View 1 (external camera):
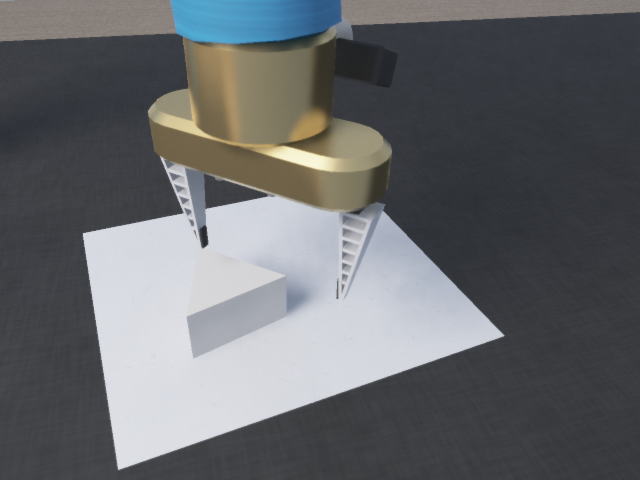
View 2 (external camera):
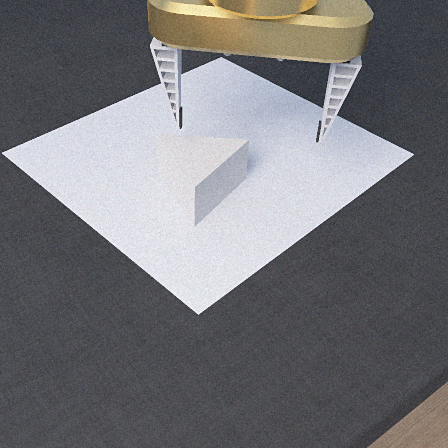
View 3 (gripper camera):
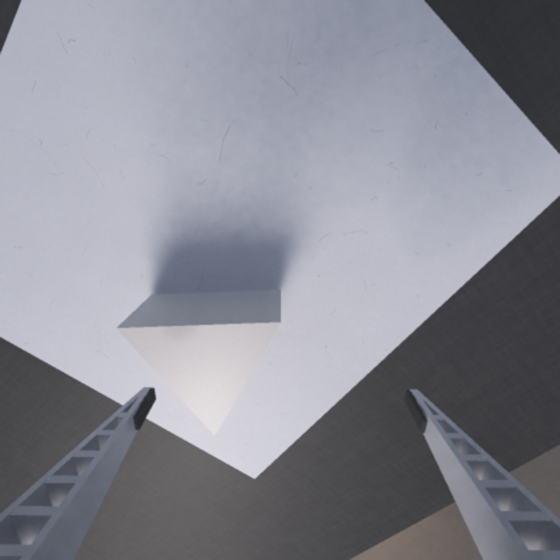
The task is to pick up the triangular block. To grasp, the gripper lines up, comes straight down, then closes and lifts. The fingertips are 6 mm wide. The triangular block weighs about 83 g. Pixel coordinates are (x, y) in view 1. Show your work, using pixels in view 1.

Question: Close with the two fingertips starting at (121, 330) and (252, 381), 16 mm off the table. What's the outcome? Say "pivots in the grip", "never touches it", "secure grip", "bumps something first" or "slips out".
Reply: Way in: clear.
Between the pads: nothing. They close 8 mm to the side of it.
Answer: never touches it
